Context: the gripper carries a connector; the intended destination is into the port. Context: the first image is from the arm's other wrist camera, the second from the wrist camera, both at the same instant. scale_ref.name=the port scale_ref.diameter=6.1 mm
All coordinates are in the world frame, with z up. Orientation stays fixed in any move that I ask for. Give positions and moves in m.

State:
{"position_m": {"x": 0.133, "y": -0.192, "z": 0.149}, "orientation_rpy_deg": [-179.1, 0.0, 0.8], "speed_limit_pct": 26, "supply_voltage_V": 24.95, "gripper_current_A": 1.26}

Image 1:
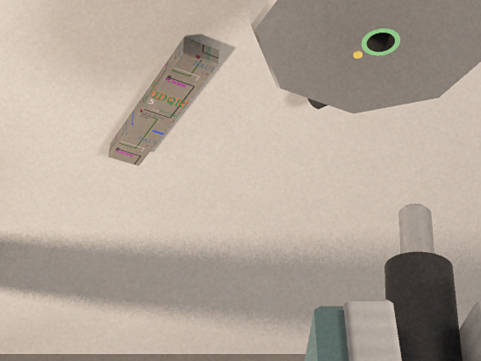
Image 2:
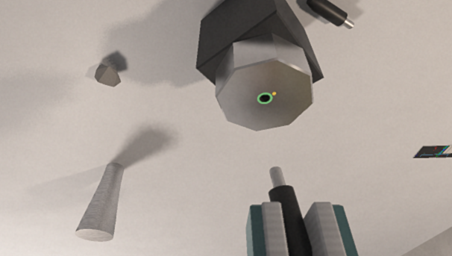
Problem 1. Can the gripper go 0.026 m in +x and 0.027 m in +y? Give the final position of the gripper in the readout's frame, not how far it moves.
{"x": 0.159, "y": -0.165, "z": 0.149}

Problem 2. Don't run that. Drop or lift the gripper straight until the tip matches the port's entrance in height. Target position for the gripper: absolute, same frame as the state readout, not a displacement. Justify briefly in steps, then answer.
Now at {"x": 0.133, "y": -0.192, "z": 0.149}
Move by {"x": 0.000, "y": 0.000, "z": -0.043}
x: 0.133 + 0.000 = 0.133
y: -0.192 + 0.000 = -0.192
z: 0.149 - 0.043 = 0.106
So: {"x": 0.133, "y": -0.192, "z": 0.106}
